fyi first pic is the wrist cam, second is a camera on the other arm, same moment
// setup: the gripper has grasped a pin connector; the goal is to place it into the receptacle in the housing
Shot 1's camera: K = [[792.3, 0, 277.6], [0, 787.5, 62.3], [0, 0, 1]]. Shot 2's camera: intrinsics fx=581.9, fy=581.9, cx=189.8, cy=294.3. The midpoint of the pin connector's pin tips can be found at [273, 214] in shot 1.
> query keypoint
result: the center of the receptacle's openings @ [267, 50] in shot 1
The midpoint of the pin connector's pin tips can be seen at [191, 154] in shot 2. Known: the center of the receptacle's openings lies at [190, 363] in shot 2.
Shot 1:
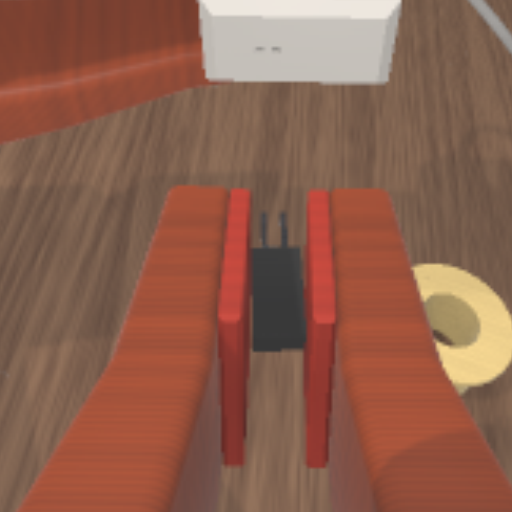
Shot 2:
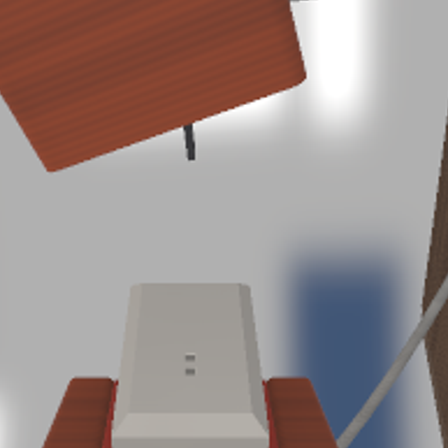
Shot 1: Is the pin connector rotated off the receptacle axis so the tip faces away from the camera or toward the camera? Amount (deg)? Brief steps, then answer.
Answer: Tip at [273, 214]
10 mm back along its center line: [276, 279]
If it were straight, that would be at [271, 285]
The difference has a component of 4.6 px toward the camera
At about 3.69 px/mm, that's 4.6 / 3.69 = 1.2 mm
Its tail end leans asin(1.2 / 10) = 7° that way, so its tip points away from the camera
Answer: 7° away
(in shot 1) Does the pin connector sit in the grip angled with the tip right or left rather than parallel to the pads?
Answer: Left
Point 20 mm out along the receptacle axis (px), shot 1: [264, 156]
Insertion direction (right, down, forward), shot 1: [0.02, -0.75, 0.66]
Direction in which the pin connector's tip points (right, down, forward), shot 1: [-0.05, -0.66, 0.75]
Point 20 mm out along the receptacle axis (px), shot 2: [190, 236]
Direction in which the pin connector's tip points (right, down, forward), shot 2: [0.12, 0.82, 0.57]
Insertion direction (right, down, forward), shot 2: [0.00, 0.78, 0.62]
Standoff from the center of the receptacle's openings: 29.1 mm
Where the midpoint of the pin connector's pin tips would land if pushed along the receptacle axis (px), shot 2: [191, 356]
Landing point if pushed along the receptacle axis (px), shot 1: [277, 51]
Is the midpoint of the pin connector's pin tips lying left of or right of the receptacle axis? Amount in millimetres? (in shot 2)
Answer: 0.1 mm right
